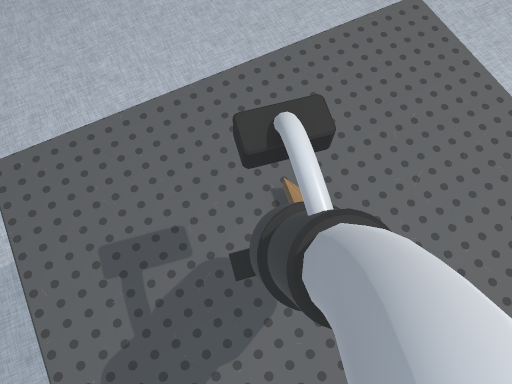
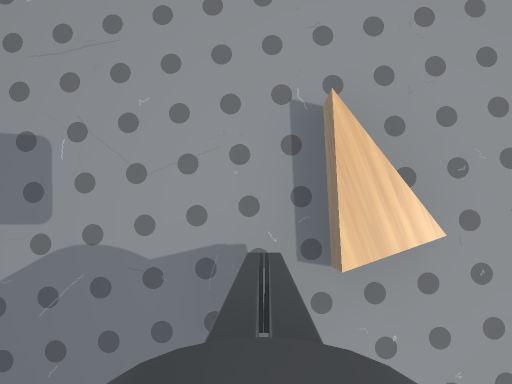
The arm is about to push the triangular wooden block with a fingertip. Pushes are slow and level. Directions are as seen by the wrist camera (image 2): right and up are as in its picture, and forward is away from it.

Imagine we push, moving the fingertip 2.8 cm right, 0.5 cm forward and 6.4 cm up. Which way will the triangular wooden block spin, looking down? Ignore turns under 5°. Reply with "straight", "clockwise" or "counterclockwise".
clockwise

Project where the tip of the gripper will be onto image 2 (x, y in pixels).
(345, 86)

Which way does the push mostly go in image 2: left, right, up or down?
up

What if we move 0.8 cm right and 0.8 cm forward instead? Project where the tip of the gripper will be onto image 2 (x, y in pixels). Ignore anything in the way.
(285, 271)
